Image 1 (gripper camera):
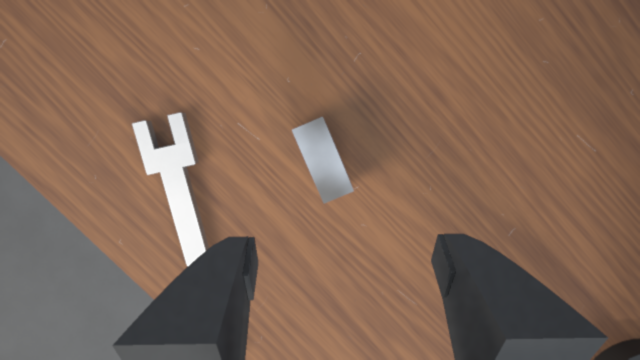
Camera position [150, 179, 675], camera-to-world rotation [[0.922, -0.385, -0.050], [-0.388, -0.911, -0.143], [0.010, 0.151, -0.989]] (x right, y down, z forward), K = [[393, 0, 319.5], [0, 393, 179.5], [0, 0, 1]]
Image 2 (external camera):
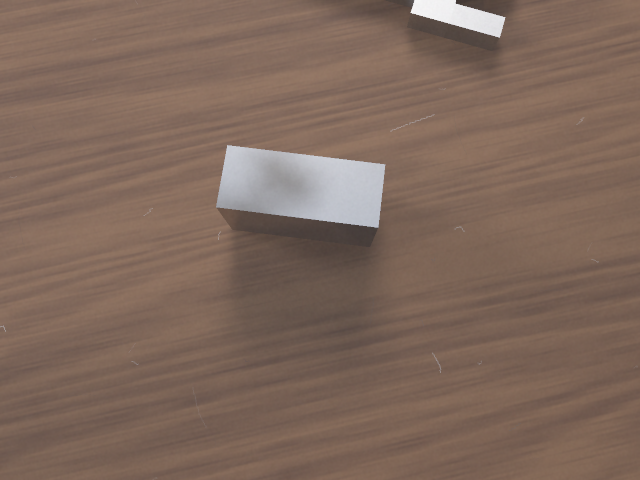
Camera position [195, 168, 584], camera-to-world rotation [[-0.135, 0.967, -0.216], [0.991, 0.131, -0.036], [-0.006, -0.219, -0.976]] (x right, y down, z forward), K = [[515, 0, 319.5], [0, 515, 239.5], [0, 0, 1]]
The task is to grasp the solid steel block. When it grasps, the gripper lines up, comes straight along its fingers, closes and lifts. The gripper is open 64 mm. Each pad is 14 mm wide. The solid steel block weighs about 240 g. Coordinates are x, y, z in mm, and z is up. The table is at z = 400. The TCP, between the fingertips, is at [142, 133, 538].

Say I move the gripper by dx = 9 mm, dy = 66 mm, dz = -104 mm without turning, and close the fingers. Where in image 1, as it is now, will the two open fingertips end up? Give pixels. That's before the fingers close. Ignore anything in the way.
[250, 90] and [357, 88]

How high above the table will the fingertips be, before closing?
34 mm

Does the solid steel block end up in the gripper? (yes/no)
no

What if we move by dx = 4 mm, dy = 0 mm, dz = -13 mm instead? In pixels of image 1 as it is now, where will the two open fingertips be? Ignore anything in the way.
[270, 235] and [432, 233]

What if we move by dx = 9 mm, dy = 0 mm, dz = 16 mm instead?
[273, 256] and [474, 253]

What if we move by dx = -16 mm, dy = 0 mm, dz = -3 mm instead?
[219, 262] and [391, 260]

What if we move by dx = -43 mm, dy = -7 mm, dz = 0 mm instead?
[157, 311] and [331, 308]
